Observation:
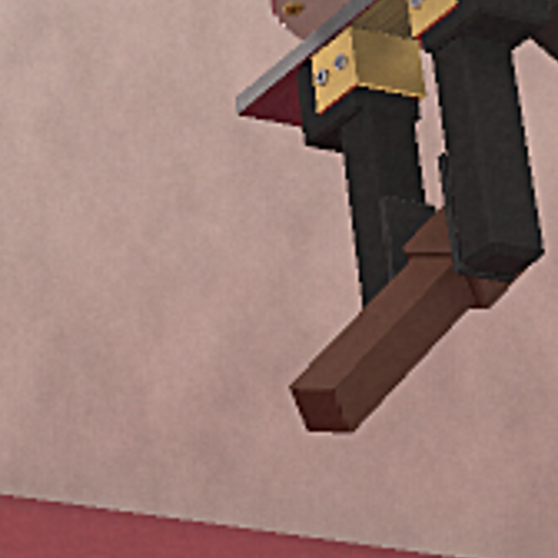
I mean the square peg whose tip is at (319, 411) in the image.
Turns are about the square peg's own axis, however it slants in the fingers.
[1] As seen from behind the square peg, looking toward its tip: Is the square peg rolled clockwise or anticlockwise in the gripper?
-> anticlockwise

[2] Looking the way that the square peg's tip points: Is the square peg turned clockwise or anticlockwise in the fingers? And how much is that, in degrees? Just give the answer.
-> 28 deg anticlockwise

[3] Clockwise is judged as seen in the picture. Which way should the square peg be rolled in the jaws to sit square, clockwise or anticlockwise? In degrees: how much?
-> 28 deg anticlockwise
